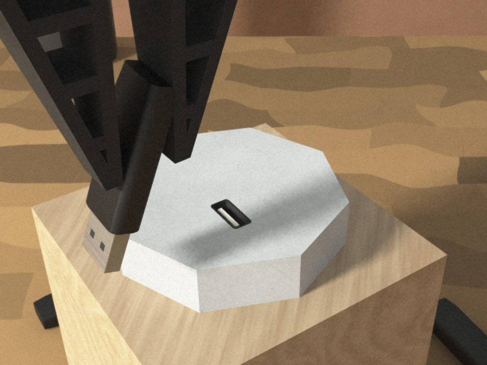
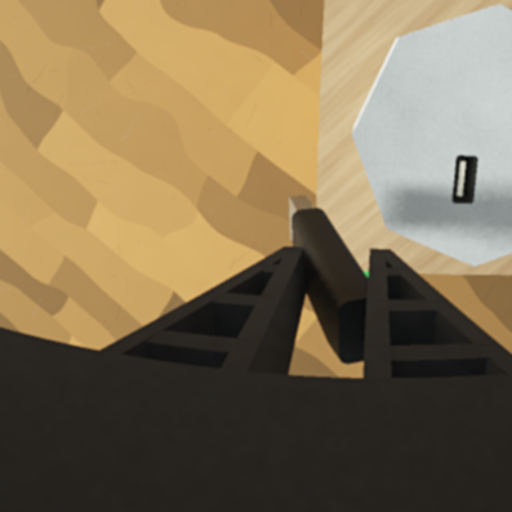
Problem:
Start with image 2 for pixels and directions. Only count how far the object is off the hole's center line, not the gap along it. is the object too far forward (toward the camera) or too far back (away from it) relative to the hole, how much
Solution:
too far back, 4.9 mm

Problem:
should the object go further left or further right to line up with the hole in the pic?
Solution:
further right

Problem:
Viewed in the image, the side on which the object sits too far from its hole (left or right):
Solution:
Left

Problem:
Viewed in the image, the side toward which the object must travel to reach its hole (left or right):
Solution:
Right

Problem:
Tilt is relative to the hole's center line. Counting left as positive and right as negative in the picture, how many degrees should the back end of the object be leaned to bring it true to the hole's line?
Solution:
20°

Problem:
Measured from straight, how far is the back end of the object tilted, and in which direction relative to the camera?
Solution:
5°, away from the camera

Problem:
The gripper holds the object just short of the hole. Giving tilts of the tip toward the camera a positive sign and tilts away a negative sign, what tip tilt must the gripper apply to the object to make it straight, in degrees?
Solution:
-5°
